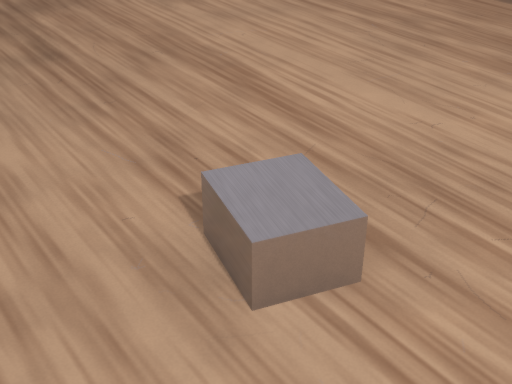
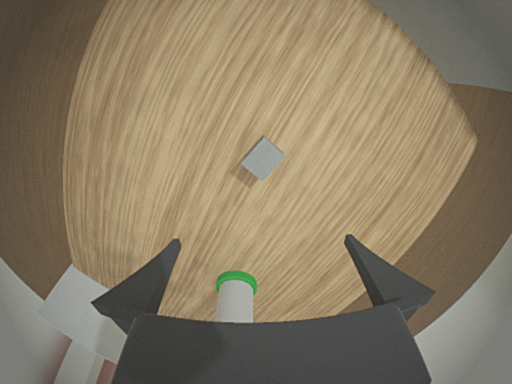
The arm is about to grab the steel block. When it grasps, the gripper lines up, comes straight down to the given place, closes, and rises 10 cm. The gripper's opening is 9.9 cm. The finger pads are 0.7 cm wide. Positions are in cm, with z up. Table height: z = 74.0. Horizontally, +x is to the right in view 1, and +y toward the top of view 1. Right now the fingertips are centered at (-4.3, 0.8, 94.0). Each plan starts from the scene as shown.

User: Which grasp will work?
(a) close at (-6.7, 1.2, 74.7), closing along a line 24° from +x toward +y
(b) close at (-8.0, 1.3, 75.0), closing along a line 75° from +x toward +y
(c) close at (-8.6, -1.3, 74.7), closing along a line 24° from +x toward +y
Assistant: (a)

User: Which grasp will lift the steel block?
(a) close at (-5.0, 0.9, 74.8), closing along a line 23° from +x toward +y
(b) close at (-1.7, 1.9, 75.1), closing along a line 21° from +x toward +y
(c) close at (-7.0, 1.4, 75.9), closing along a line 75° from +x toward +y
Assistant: (a)

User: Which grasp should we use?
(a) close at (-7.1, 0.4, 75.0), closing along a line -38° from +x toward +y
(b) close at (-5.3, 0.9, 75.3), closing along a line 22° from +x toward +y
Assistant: (b)

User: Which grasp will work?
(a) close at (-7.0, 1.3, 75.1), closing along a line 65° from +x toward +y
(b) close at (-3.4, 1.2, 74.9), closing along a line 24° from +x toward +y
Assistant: (b)

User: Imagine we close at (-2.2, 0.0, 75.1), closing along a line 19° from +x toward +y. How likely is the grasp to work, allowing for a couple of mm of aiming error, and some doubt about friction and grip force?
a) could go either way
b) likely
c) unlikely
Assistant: b

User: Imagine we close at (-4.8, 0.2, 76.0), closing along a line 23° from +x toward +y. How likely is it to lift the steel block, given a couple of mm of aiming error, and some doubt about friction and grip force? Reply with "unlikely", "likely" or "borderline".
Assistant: likely

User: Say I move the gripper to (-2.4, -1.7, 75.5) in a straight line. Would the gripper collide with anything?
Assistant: No
